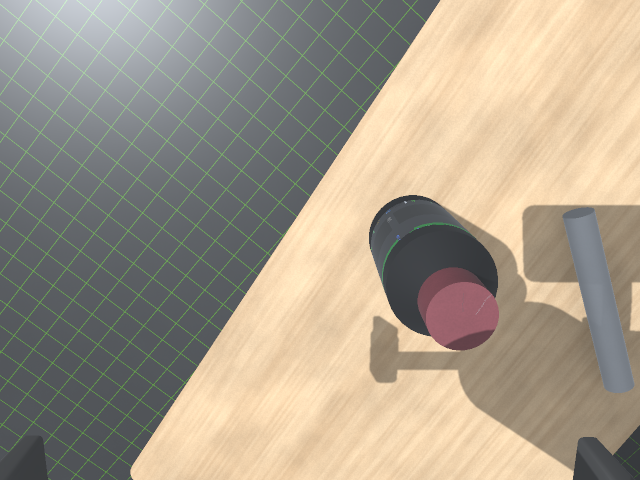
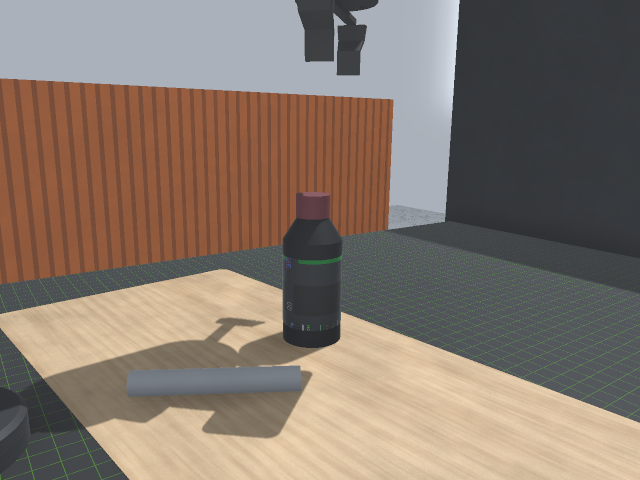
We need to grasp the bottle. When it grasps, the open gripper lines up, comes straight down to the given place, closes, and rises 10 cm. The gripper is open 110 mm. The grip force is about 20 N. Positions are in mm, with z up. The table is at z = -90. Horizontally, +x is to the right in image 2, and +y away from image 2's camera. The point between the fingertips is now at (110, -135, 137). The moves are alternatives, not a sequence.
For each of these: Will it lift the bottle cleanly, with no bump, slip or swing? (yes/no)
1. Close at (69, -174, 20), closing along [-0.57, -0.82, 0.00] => no
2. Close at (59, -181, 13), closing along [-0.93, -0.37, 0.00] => no
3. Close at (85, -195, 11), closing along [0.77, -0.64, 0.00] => yes
